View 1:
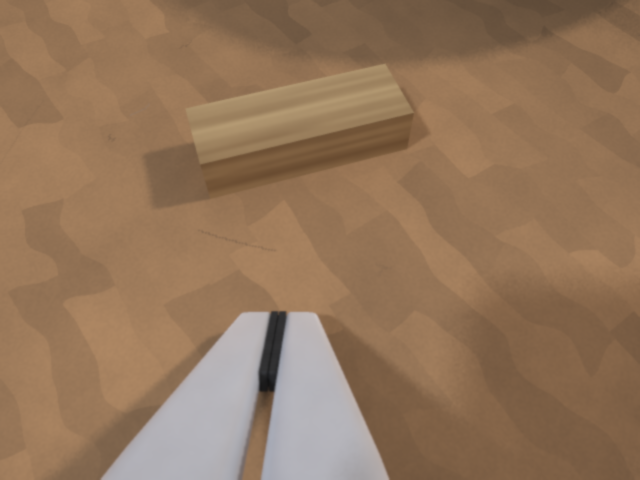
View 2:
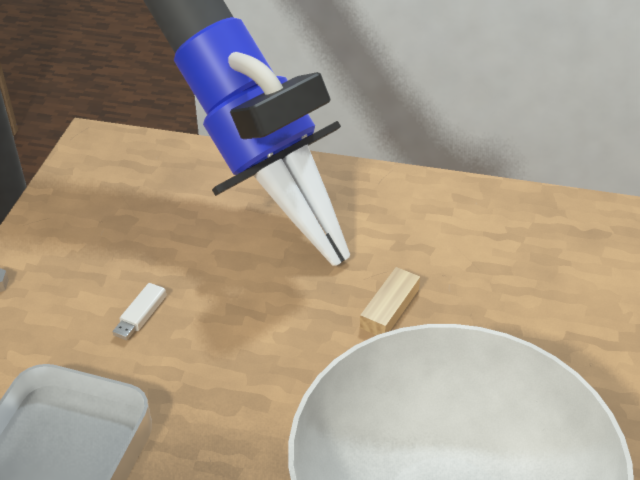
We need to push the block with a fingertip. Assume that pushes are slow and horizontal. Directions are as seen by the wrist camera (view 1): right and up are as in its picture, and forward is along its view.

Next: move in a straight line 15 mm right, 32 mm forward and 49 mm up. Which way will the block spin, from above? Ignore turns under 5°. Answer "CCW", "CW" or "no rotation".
CCW

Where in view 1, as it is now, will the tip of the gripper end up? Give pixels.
(342, 126)

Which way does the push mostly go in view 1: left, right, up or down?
up

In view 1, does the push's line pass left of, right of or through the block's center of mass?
Right of it

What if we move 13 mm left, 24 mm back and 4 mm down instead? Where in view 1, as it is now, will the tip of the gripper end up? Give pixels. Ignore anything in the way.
(193, 364)

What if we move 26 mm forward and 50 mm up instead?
(286, 118)
